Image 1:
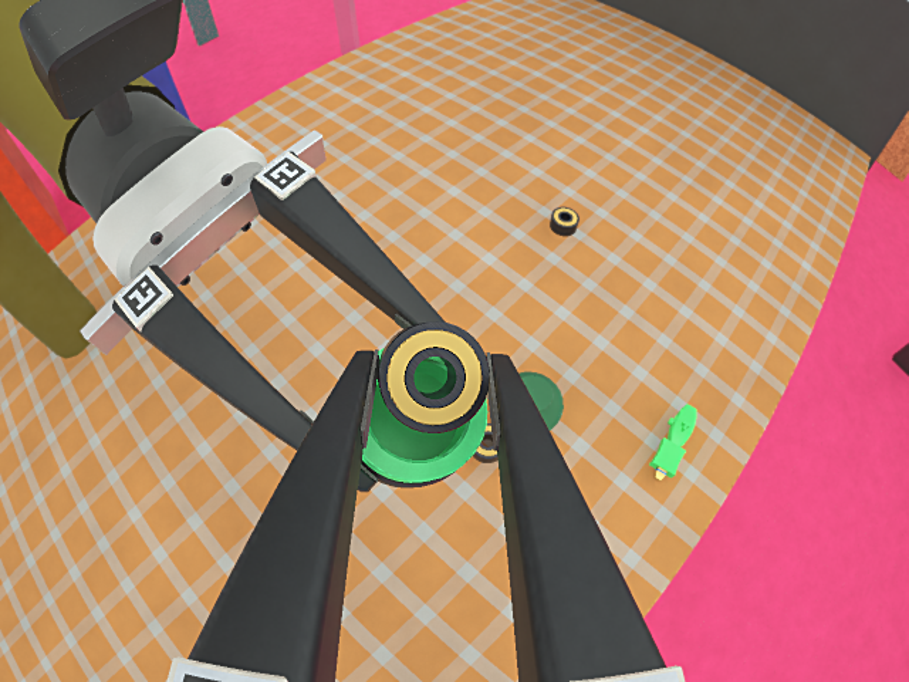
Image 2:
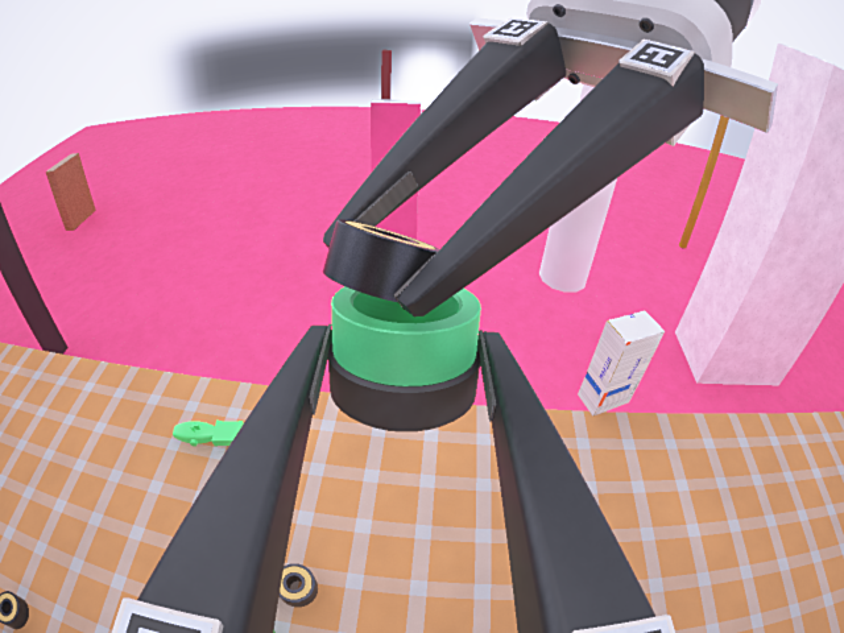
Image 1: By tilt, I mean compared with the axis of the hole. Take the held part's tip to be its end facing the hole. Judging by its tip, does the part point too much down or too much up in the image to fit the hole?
up
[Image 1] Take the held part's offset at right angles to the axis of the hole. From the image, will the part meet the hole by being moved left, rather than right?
Yes
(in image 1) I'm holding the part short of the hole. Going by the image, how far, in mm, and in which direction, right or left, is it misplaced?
2 mm, right
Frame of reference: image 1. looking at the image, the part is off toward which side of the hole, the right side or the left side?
the right side
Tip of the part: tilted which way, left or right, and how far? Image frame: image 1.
2° to the right
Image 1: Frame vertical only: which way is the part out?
Toward the top
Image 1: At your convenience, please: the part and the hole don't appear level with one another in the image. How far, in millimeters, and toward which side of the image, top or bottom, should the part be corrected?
Toward the bottom, 9 mm
